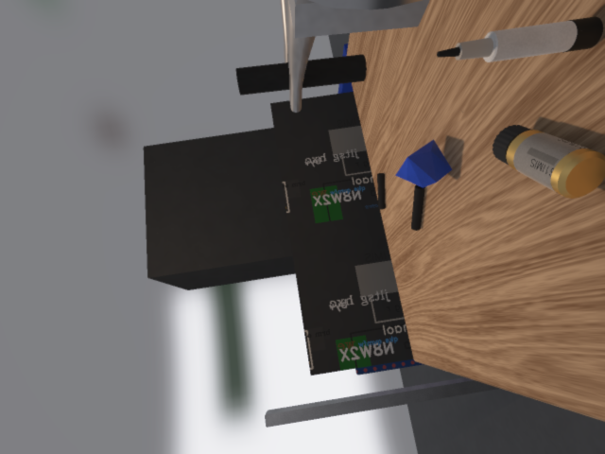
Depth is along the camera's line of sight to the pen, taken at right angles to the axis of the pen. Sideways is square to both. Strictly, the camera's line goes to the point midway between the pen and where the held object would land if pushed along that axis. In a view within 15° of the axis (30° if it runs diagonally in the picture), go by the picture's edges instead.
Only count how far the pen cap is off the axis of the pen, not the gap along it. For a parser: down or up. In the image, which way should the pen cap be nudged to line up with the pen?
up
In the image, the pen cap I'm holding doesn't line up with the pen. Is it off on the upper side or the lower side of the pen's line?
lower
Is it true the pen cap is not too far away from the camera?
Yes
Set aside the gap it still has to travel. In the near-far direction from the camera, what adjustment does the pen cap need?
Move it farther from the camera.
